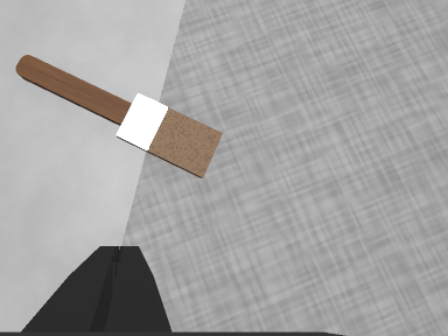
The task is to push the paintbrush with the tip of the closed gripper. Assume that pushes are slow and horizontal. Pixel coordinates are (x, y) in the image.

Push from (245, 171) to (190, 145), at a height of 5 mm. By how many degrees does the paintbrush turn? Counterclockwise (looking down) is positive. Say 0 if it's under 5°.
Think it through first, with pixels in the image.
In the image, it goes mostly left.
The center of mass is at (127, 115).
The push's line passes through the center of mass.
Pushing left, through the center of mass, slides it with almost no turn.
Answer: 0
